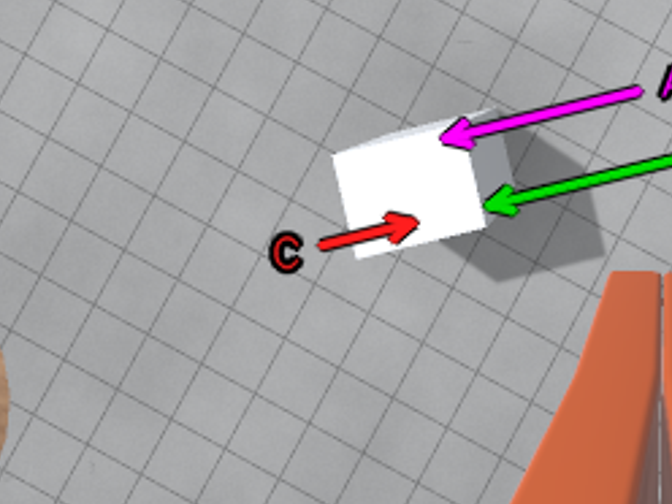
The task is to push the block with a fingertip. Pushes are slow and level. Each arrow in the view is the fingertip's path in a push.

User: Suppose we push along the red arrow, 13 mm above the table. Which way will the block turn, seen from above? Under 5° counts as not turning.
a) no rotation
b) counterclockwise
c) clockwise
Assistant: b
